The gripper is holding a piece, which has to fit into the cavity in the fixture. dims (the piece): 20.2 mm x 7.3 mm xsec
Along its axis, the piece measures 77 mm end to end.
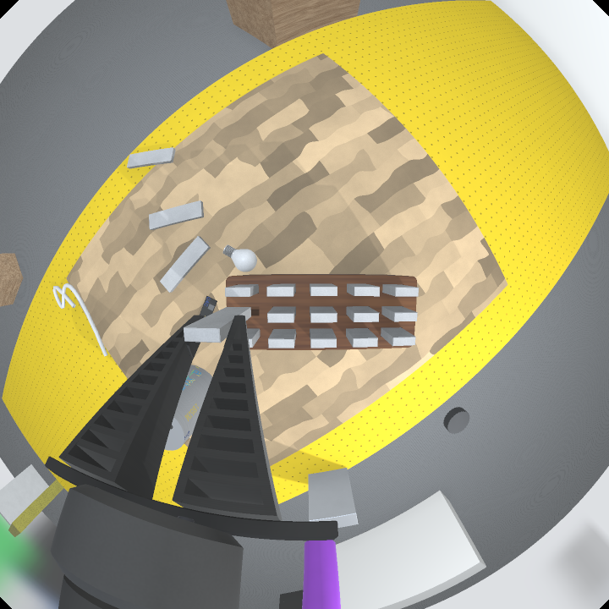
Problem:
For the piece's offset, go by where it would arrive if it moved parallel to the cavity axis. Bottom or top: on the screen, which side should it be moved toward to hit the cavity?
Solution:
bottom

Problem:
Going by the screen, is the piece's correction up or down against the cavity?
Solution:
The correction is down on the screen.
